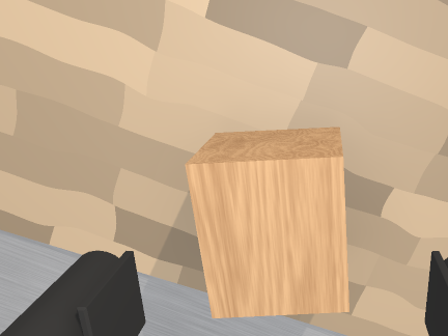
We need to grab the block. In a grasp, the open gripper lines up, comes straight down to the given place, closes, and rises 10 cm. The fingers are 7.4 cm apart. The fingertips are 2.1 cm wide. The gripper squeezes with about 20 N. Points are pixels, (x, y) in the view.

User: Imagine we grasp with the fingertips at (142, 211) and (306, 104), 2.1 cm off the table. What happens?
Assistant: It slips out as the fingers close.
